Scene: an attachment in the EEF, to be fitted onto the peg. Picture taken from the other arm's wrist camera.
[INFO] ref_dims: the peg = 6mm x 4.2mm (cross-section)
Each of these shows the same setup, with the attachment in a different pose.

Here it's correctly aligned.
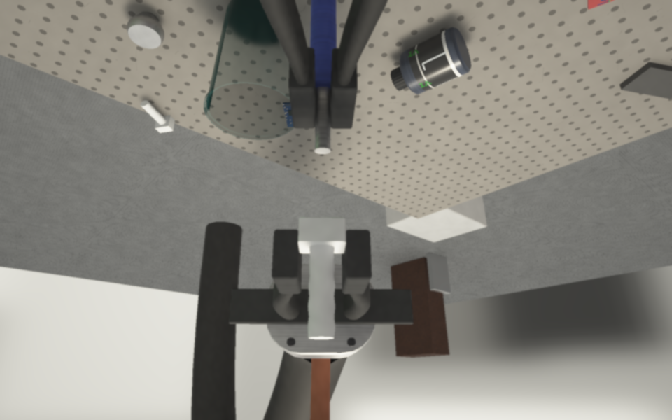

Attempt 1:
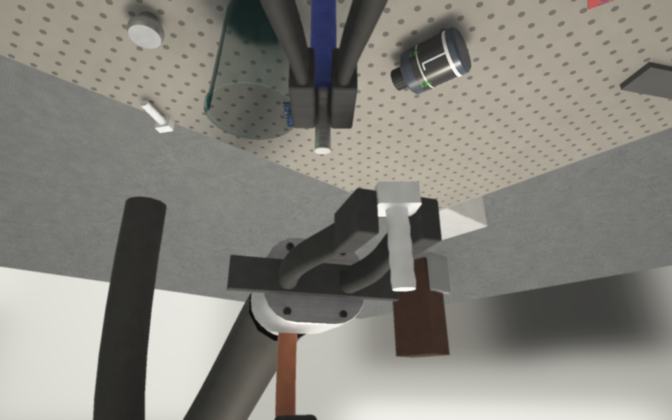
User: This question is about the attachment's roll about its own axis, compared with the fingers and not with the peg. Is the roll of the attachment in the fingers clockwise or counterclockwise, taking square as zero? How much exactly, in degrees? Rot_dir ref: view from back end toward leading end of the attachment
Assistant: Counterclockwise, 14°

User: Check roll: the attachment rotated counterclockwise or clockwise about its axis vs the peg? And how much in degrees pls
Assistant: Clockwise, 2°
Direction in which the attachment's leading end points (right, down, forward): [-0.03, -0.94, 0.35]

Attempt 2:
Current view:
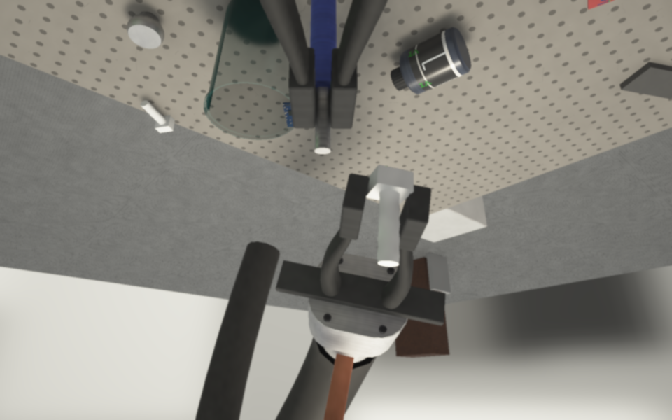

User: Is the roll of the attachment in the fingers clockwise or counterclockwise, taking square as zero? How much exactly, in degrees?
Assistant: Clockwise, 15°

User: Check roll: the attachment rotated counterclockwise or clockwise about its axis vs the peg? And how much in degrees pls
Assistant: Clockwise, 15°
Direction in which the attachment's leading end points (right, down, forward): [0.07, -0.91, 0.41]

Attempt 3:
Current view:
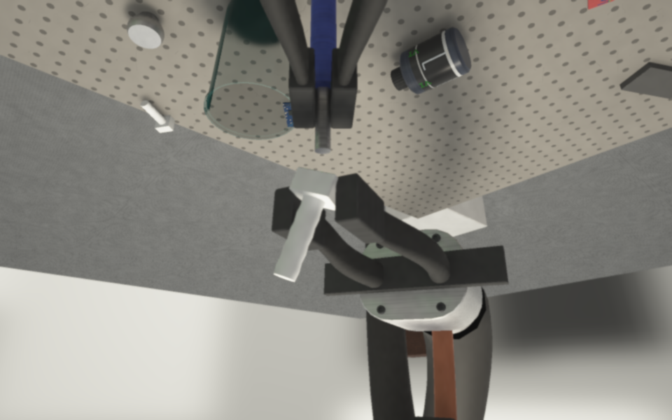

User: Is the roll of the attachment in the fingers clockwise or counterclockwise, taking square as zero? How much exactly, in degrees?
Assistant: Clockwise, 10°

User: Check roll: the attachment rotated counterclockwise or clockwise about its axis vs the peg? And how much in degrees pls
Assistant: Counterclockwise, 19°
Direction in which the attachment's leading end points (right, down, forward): [0.34, -0.90, 0.26]

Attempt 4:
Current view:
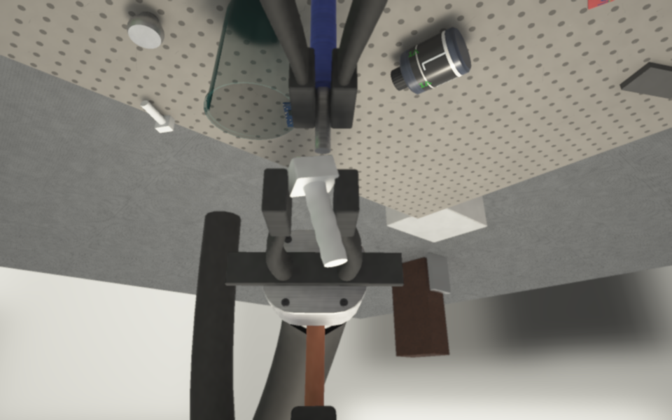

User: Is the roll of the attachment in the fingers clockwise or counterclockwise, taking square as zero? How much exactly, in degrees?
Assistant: Clockwise, 16°

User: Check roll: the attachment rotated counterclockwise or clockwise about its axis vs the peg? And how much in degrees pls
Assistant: Clockwise, 16°
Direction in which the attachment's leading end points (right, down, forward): [-0.26, -0.89, 0.36]

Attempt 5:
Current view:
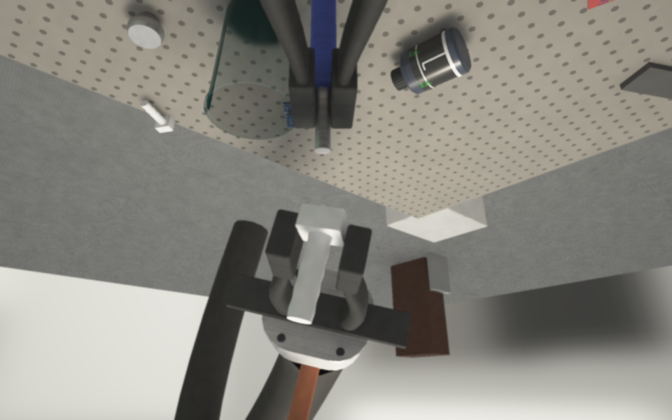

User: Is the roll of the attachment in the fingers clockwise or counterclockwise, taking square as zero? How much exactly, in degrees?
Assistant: Counterclockwise, 10°

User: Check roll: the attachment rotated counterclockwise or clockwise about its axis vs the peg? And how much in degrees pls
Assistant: Counterclockwise, 10°
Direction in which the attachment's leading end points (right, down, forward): [0.22, -0.88, 0.42]

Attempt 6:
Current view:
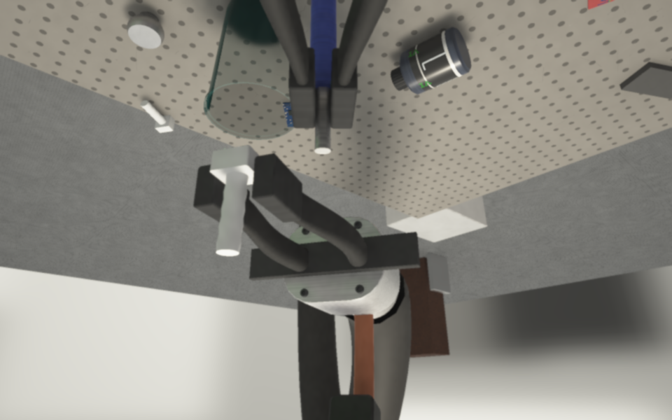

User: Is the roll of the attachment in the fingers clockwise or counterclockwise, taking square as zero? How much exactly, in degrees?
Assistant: 0°

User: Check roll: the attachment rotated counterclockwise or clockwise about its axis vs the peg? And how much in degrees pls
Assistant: Counterclockwise, 20°
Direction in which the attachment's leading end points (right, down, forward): [0.03, -0.92, 0.40]

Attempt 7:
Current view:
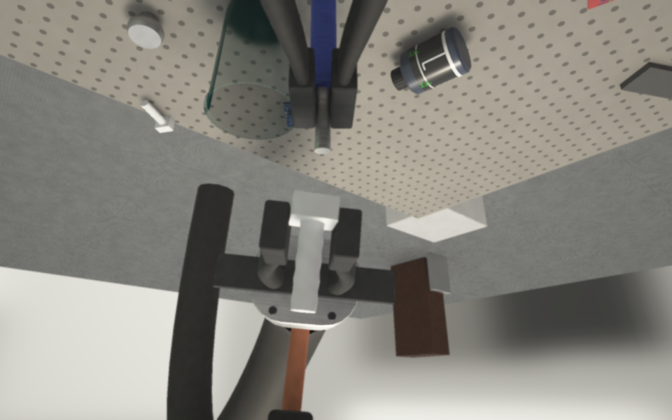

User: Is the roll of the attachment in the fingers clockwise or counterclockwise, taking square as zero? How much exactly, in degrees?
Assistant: Clockwise, 5°

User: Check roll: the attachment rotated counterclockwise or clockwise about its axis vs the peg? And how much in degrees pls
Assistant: Clockwise, 8°
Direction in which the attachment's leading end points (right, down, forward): [0.09, -0.95, 0.31]
